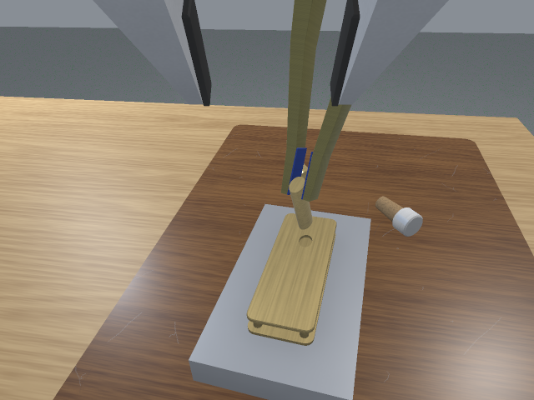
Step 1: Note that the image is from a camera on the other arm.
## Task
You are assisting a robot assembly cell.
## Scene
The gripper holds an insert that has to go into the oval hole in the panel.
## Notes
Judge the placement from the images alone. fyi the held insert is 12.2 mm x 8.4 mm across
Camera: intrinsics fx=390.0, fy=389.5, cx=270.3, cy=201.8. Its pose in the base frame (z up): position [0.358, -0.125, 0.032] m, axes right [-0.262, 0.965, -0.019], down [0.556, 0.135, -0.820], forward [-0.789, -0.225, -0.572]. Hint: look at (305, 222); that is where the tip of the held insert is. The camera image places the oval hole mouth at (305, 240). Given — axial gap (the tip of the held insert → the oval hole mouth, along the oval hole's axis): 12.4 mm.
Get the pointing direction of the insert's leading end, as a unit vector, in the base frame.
[-0.35, 0.09, -0.93]
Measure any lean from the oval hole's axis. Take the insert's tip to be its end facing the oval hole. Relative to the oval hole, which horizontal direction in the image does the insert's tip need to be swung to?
Left
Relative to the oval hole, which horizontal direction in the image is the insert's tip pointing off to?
Right
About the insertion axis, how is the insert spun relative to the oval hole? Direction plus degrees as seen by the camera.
CW 17°
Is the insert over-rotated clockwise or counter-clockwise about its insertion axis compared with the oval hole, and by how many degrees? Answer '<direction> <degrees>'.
clockwise 17
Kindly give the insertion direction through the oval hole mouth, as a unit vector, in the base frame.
[0.00, 0.00, -1.00]
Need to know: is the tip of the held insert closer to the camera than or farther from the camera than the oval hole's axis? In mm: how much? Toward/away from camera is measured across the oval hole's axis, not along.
Farther, 4.4 mm
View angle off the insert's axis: 34°
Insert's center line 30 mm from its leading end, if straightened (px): (307, 183)
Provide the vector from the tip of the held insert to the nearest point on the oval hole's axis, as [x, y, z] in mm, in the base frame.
[4.3, 1.2, 0.0]
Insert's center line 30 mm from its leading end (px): (299, 194)
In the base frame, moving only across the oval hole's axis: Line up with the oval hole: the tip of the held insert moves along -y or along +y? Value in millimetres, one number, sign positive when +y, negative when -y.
1.2
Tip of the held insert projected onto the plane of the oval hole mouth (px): (305, 236)
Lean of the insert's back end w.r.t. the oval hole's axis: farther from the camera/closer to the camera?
Closer
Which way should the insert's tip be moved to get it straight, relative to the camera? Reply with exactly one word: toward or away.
toward
